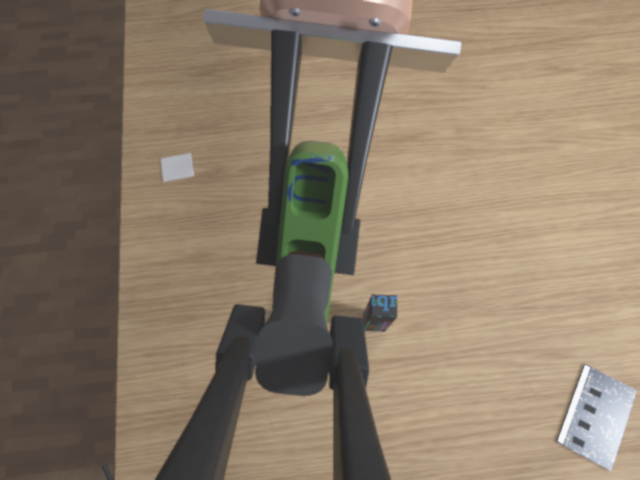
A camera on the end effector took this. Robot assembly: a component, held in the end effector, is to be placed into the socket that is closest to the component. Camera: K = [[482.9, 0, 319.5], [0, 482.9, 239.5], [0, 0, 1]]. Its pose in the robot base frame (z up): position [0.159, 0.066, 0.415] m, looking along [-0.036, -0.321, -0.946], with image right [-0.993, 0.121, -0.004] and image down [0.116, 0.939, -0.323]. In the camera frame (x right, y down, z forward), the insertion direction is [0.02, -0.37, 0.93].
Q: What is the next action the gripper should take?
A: It's lined up and straight, so push it straight in.
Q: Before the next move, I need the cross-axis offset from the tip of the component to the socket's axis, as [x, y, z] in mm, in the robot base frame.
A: [0.0, 0.0, 0.0]
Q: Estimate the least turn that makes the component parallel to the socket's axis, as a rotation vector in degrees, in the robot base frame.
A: [0, 0, 0]
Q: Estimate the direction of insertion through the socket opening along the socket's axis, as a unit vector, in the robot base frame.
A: [-0.09, -0.64, -0.76]
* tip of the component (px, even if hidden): (303, 276)
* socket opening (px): (304, 265)
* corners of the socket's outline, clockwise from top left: (287, 237), (327, 242), (320, 291), (282, 286)
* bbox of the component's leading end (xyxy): [282, 250, 324, 301]
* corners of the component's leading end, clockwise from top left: (287, 250), (324, 254), (318, 301), (282, 296)
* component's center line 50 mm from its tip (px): (294, 350)
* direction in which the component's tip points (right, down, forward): [0.02, -0.37, 0.93]
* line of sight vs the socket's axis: 25°
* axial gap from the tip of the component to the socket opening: 10.3 mm
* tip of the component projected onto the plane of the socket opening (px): (304, 265)
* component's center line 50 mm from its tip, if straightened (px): (294, 350)
